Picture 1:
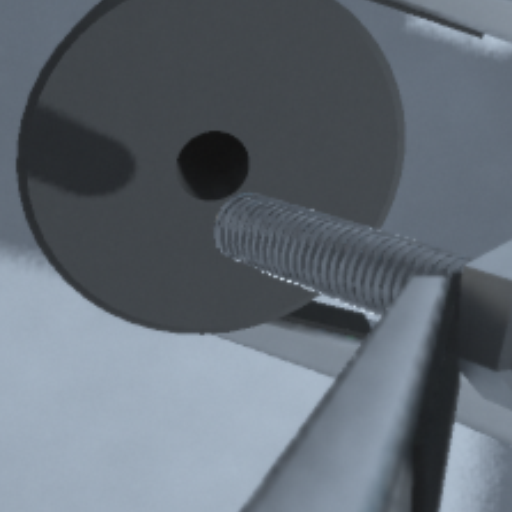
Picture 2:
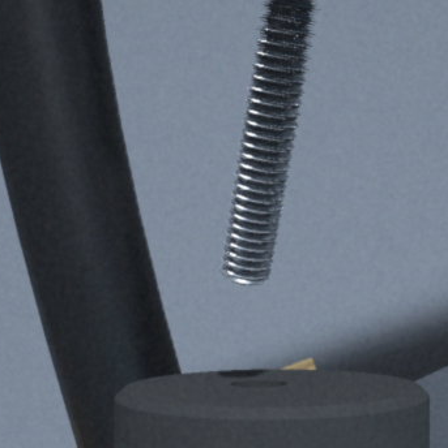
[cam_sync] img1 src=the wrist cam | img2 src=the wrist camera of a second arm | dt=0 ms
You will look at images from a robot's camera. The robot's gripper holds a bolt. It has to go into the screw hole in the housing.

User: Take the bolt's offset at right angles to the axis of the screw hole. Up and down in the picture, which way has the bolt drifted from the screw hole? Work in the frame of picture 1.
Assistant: Down
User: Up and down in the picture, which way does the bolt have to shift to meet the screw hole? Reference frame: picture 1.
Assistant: Up
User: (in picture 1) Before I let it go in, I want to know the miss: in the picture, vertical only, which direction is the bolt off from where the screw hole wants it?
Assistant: Down
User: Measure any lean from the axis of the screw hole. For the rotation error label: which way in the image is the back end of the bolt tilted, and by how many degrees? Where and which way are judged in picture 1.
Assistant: Right, 28°
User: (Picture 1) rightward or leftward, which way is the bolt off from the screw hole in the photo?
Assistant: rightward
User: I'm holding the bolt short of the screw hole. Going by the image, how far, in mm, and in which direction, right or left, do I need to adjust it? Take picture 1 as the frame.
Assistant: 3 mm, left
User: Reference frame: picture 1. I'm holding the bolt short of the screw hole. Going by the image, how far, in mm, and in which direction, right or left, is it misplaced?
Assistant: 3 mm, right
